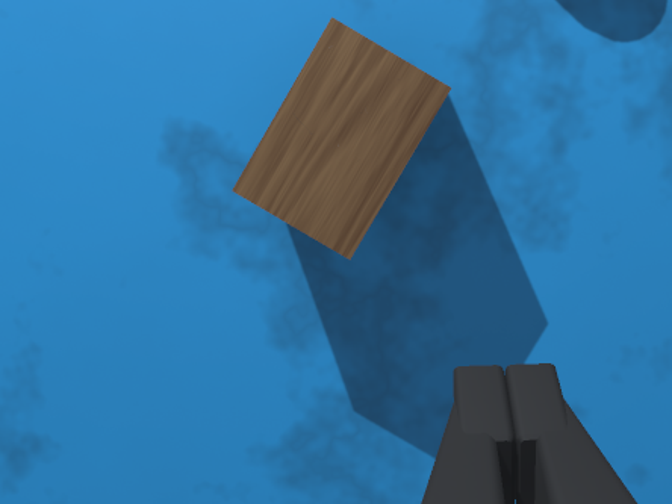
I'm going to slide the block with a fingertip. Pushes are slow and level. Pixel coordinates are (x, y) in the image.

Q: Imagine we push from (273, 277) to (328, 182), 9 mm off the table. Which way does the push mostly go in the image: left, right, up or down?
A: up

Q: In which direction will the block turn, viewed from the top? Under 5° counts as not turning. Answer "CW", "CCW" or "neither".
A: neither
